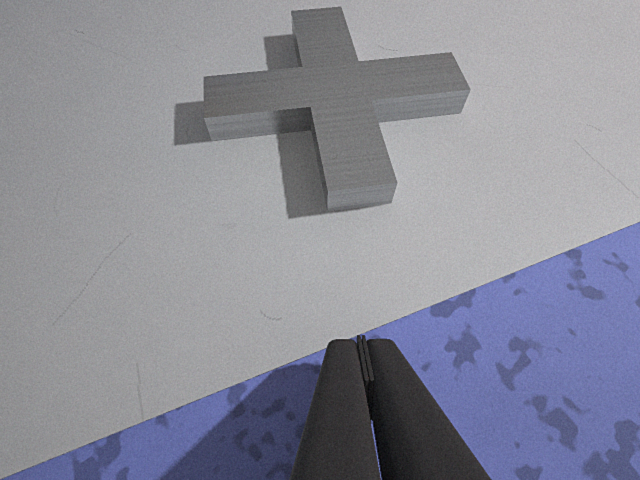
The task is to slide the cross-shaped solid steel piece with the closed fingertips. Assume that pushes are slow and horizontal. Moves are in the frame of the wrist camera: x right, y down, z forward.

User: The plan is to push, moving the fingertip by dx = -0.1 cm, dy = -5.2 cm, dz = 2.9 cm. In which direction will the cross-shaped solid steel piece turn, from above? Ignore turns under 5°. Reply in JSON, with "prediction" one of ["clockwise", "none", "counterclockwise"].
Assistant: {"prediction": "none"}

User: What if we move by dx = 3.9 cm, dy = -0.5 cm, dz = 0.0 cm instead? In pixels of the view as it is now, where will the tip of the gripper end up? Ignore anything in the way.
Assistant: (526, 335)
